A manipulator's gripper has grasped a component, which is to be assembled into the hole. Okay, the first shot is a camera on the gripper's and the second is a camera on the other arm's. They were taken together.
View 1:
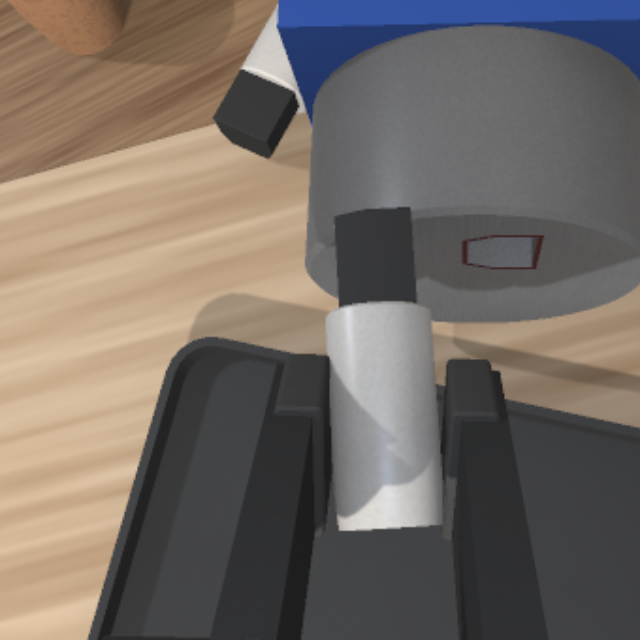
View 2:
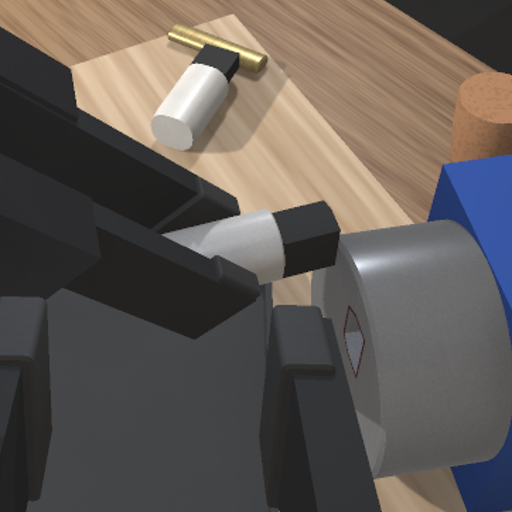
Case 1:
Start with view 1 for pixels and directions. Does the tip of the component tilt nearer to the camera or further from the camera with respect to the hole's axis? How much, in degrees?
Nearer, 3°
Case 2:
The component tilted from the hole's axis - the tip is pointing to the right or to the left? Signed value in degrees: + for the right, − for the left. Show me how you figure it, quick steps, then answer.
Tip at (372, 225)
50 mm back along its center line: (389, 505)
If it were straight, that would be at (362, 505)
The difference has a component of 26.4 px to the right
At about 5.9 px/mm, that's 26.4 / 5.9 = 4.5 mm
Its tail end leans asin(4.5 / 50) = 5° that way, so its tip points to the left
=> -5
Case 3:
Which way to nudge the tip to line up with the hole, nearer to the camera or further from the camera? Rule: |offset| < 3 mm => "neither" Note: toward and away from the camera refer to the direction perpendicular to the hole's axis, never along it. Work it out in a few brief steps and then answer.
View 1: tip at (372, 225), hole at (501, 252)
View 2: tip at (330, 230), hole at (353, 339)
Let g be the gap along the axis, d the offset away from view 1's camera, and s the offset to the right in view 1
s ≈ -24.6 mm
In view 1 it looks -5.2 mm out along the axis: 0.94 g + 0.34 d + 0.03 s = -5.2
In view 2 it looks -32.1 mm across the axis (down is positive): 0.53 d + 0.85 s = -32.1
Solving: g = 2.9 mm, d = -21.1 mm
=> Further
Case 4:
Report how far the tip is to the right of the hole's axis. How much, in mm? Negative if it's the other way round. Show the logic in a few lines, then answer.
Tip at (372, 225), hole at (501, 252)
Gap along the axis ≈ 2.9 mm
Pushed straight in, it lands at (373, 210)
Its miss has a component of 128.3 px to the left
Scale that way ≈ 5.22 px/mm
Offset = 128.3 / 5.22 = 24.6 mm
=> -24.6
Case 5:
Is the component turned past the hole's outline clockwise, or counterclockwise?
clockwise
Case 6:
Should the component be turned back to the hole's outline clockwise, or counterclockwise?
counterclockwise
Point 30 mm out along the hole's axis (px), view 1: (500, 398)
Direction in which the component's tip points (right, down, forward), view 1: [-0.06, -0.98, 0.16]
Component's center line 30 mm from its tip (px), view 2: (230, 255)
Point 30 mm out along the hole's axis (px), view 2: (252, 354)
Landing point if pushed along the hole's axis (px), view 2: (340, 228)
